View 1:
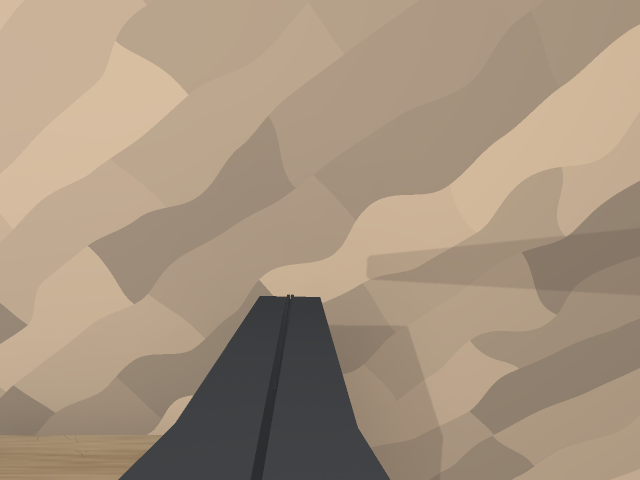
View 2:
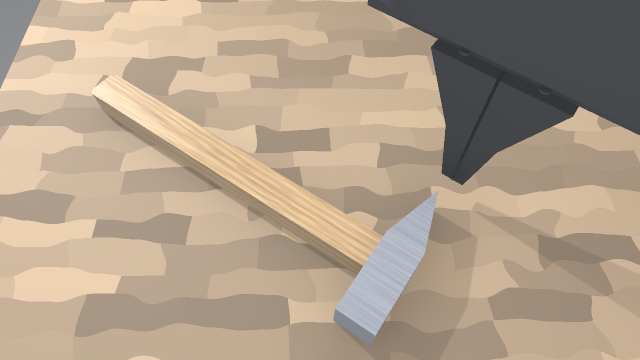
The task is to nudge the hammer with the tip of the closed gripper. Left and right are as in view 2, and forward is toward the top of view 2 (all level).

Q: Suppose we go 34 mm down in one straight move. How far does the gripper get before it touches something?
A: About 18 mm
